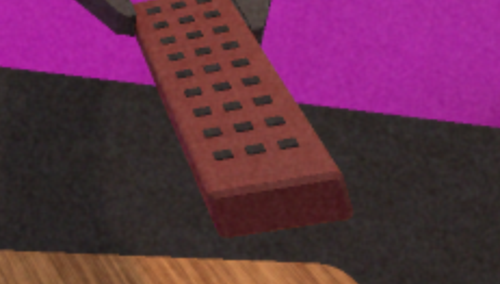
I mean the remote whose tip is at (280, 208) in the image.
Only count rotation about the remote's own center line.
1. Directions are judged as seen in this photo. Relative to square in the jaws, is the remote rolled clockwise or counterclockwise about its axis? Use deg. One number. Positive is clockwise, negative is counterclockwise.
-21
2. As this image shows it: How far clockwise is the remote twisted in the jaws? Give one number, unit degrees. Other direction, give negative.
-21
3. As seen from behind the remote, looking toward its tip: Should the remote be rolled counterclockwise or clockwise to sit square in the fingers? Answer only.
counterclockwise
